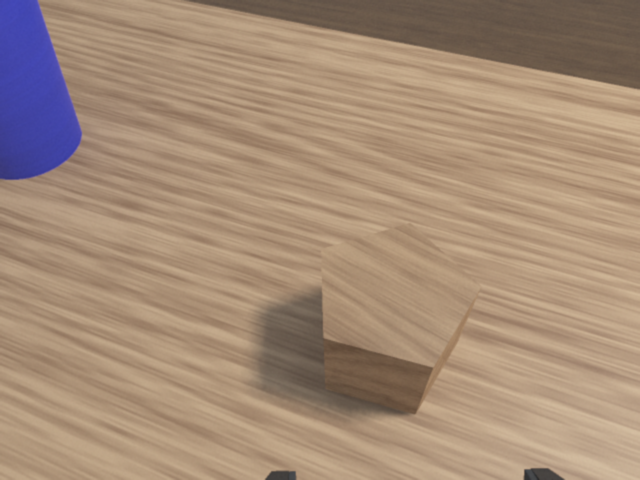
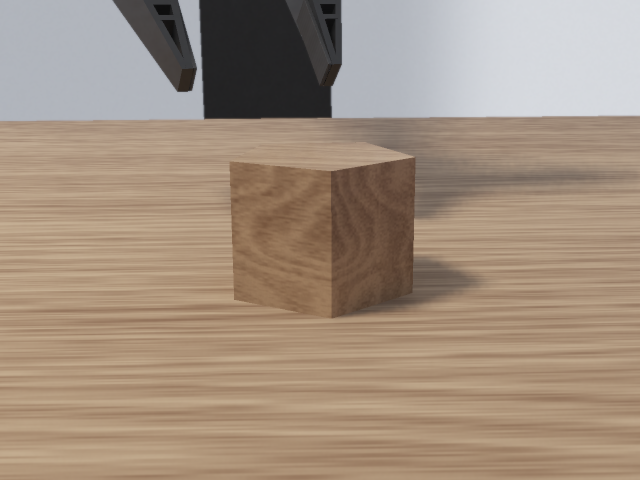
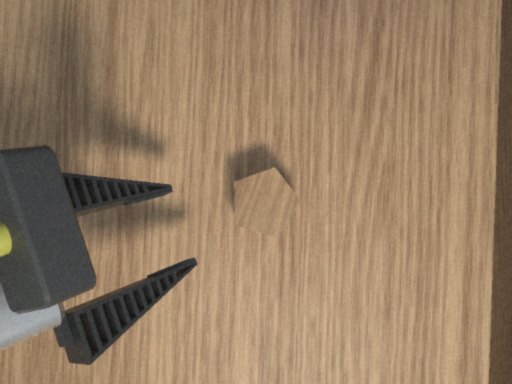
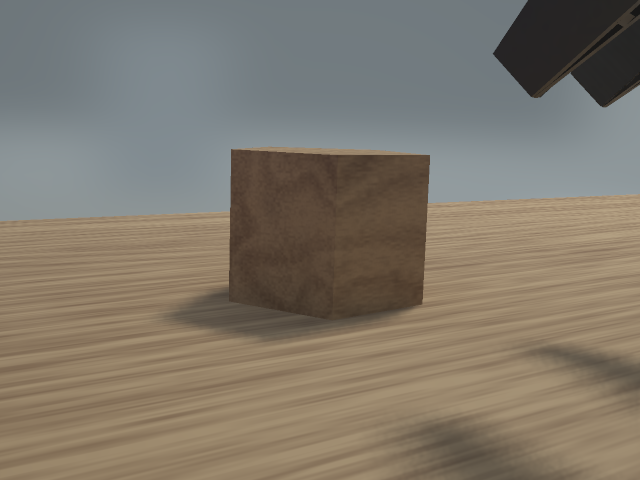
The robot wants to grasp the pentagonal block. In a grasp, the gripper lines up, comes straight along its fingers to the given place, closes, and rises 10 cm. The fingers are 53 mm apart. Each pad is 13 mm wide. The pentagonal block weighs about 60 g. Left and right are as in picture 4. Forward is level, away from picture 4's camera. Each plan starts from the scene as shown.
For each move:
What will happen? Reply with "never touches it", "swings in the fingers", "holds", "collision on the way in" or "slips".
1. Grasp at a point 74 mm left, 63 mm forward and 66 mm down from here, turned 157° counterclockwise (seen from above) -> collision on the way in
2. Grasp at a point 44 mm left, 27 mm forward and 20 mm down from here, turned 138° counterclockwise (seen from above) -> collision on the way in
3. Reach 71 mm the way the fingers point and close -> holds
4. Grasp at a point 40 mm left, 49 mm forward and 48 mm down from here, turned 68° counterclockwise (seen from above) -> holds
